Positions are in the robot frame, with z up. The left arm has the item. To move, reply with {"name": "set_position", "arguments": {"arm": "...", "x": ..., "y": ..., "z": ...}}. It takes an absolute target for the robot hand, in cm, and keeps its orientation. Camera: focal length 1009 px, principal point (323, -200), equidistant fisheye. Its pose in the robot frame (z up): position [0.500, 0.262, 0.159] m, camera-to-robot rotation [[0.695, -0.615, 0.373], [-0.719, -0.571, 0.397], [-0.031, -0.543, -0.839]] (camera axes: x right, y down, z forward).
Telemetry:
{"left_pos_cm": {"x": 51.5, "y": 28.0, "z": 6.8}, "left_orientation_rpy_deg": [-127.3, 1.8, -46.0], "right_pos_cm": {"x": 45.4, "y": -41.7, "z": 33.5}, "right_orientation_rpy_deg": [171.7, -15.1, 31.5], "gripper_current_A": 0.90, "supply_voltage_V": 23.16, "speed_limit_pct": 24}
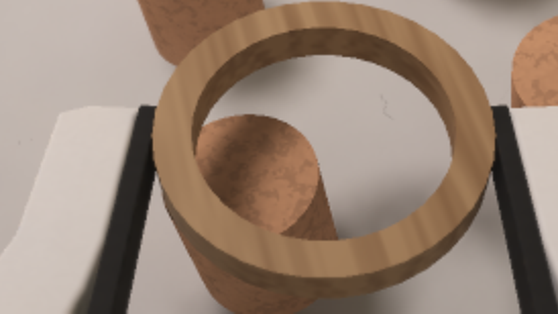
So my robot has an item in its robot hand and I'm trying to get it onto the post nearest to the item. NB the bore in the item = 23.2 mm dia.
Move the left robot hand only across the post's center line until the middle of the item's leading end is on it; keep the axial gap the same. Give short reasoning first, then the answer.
Now at {"x": 51.5, "y": 28.0, "z": 6.8}
Move by {"x": -0.6, "y": 0.6, "z": -0.1}
x: 51.5 - 0.6 = 50.9
y: 28.0 + 0.6 = 28.6
z: 6.8 - 0.1 = 6.7
So: {"name": "set_position", "arguments": {"arm": "left", "x": 50.9, "y": 28.6, "z": 6.7}}

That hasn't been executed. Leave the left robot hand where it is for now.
{"name": "set_position", "arguments": {"arm": "left", "x": 51.5, "y": 28.0, "z": 6.8}}
